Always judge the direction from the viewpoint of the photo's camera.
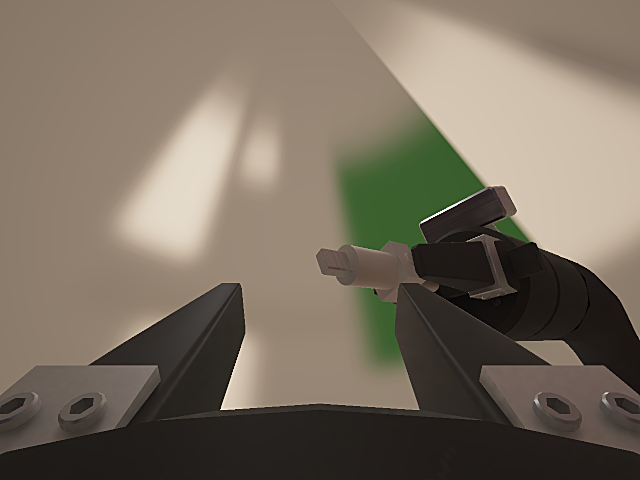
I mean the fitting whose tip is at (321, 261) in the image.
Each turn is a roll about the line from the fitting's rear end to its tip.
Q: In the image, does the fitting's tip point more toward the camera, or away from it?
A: Toward
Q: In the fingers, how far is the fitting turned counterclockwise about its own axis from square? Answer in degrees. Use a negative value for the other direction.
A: 19
